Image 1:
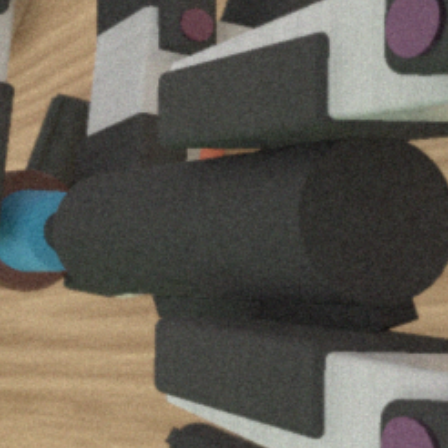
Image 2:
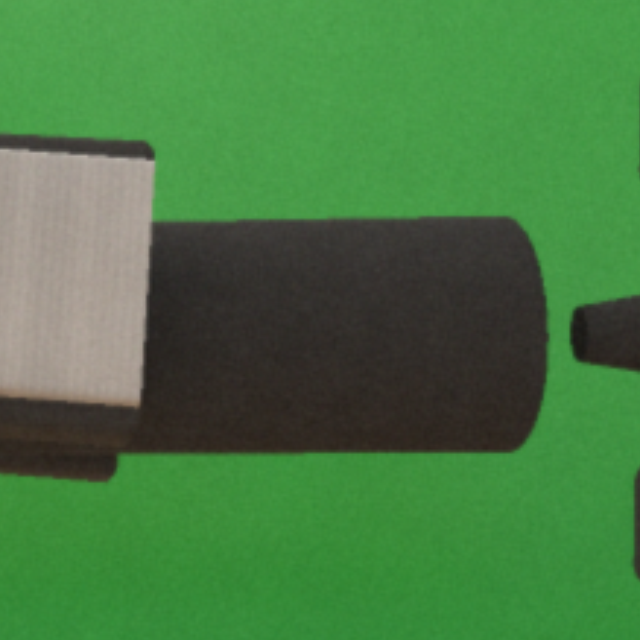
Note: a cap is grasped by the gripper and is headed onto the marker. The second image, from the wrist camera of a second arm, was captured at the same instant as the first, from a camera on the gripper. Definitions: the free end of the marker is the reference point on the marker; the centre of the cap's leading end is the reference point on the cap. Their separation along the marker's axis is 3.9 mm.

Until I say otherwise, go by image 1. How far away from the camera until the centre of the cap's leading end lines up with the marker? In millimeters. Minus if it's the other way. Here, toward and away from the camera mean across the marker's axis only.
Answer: 0
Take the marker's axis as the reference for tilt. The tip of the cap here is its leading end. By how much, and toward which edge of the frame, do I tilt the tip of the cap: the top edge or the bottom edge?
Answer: 2° toward the top edge
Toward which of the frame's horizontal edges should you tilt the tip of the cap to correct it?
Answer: Toward the top edge
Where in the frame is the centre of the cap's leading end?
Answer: (108, 233)
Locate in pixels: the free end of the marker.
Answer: (90, 231)
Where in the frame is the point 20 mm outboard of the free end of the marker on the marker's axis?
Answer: (196, 234)
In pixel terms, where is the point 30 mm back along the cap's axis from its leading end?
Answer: (295, 223)
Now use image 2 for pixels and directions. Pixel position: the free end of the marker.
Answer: (578, 334)
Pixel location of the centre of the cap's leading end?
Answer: (509, 334)
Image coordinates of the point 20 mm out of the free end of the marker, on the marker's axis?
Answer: (236, 338)
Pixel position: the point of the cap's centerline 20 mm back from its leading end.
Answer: (172, 337)
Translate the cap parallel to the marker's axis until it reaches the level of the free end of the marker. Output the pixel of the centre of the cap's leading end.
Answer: (577, 333)
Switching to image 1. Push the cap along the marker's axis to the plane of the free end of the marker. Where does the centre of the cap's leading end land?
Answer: (90, 233)
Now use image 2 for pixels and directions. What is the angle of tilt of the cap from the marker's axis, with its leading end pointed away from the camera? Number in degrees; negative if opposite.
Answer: 2
